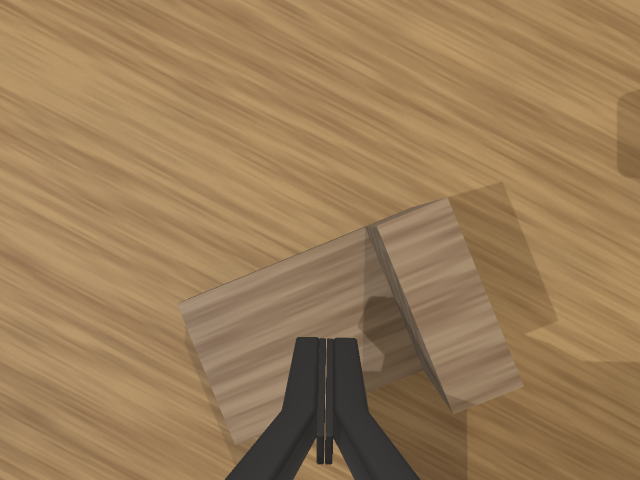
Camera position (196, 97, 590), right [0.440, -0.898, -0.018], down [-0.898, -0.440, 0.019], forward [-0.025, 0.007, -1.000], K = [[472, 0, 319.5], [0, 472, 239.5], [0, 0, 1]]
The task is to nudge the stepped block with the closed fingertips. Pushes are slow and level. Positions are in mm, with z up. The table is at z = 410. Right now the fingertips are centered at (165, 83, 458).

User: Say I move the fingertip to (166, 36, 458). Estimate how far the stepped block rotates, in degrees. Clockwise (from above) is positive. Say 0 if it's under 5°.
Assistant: -11
